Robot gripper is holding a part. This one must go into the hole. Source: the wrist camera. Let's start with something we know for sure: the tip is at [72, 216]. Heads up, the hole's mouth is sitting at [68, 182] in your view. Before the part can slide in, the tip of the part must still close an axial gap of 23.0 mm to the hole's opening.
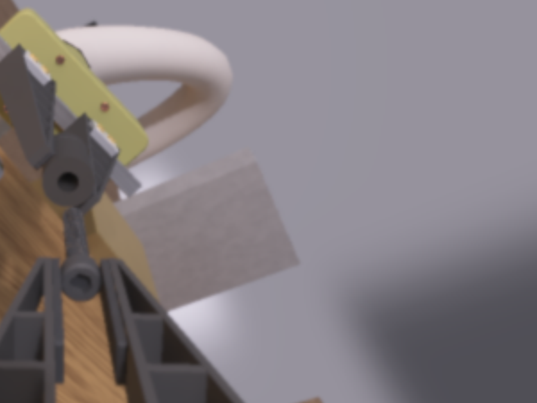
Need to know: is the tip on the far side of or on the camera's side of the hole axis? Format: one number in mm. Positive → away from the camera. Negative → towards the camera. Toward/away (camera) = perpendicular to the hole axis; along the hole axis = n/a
1.7
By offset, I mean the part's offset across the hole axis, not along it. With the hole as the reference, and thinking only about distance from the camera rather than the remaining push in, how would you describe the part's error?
Further from the camera than the target
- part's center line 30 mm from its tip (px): [79, 270]
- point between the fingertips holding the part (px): [79, 274]
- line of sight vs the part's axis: 23.9°
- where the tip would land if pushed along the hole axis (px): [69, 187]
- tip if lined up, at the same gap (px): [71, 211]
